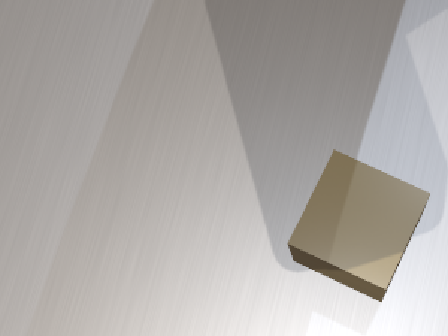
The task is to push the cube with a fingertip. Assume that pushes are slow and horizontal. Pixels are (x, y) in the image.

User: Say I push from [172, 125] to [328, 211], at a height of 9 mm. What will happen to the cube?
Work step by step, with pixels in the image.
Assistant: In the image, it goes mostly right.
The center of mass is at [358, 228].
The push's line passes through the center of mass.
Pushing right, through the center of mass, slides it with almost no turn.
Answer: It slides along with almost no turn.
